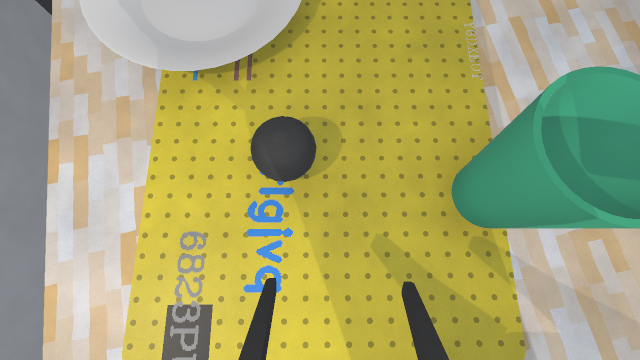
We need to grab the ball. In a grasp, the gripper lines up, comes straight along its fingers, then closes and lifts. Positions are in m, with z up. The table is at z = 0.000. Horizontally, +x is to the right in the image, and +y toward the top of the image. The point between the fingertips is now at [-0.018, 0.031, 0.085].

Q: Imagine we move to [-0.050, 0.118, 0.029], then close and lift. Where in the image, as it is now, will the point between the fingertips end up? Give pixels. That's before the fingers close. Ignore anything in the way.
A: [285, 146]

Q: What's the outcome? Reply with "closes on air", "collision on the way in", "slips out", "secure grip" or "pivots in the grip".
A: secure grip

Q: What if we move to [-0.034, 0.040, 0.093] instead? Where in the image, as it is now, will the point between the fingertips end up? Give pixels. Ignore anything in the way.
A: [303, 265]

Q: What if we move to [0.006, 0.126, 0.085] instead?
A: [383, 94]
